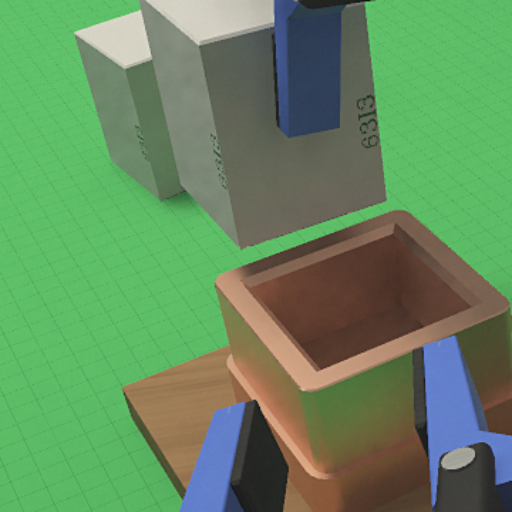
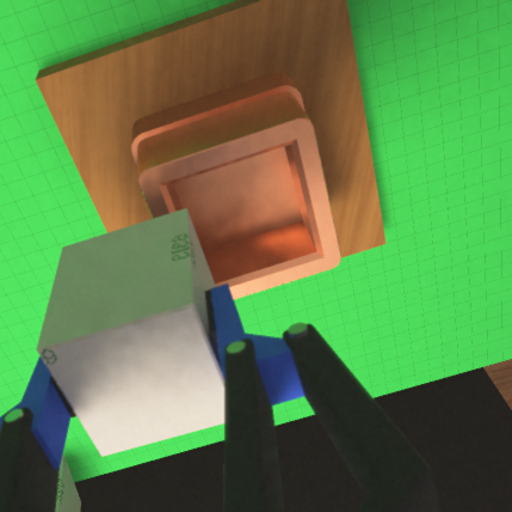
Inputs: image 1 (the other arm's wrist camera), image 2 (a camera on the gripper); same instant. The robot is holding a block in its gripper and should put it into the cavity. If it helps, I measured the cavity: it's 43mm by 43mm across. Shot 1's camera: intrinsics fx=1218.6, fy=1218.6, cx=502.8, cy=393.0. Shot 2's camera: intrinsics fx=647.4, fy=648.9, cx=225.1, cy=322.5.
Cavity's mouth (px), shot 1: (358, 291)
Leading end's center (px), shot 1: (282, 194)
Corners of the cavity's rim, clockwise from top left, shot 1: (249, 281), (392, 227), (472, 301), (320, 364)
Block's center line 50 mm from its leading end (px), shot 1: (251, 15)
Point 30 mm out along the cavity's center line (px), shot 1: (343, 190)
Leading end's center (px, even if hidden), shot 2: (147, 279)
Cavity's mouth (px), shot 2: (246, 223)
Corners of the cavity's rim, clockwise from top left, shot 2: (166, 188), (292, 146), (318, 254), (205, 290)
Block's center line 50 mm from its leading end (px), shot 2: (144, 376)
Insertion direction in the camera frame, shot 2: [-0.12, -0.60, 0.79]
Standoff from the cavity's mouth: 11.8 mm
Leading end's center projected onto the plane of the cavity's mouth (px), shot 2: (146, 261)
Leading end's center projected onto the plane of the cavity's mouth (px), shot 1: (289, 231)
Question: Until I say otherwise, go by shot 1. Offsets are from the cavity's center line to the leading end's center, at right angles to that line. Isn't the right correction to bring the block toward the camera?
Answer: Yes
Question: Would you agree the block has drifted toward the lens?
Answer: No
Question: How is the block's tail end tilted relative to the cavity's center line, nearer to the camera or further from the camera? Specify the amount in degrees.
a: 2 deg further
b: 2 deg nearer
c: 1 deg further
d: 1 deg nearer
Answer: a
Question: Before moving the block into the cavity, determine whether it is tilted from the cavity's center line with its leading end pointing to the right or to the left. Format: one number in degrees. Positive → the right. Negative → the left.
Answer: -1
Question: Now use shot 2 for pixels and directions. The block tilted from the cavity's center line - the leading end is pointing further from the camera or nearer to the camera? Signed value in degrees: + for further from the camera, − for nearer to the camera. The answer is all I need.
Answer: 1
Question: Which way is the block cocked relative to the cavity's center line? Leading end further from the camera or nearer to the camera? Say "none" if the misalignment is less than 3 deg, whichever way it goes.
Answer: none
